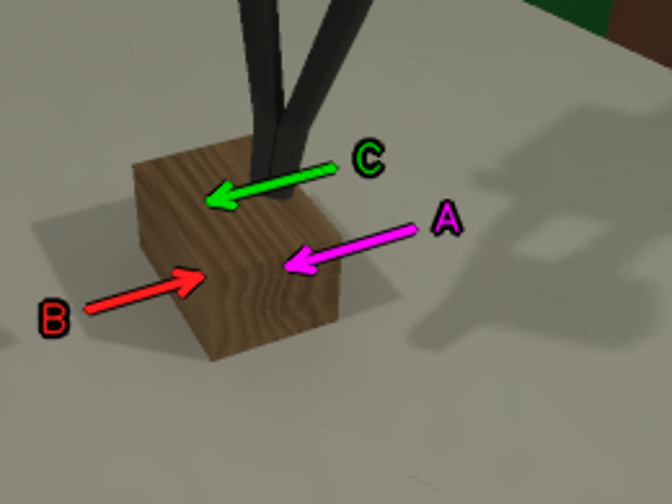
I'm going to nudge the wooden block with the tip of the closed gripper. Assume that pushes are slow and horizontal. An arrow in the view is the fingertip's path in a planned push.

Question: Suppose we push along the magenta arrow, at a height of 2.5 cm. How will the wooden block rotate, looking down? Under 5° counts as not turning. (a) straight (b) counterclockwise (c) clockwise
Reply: c

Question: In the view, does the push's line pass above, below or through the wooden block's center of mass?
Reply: Below it

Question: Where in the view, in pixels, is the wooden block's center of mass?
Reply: (234, 242)

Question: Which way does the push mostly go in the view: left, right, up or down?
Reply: left

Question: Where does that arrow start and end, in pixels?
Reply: From (412, 229) to (290, 266)
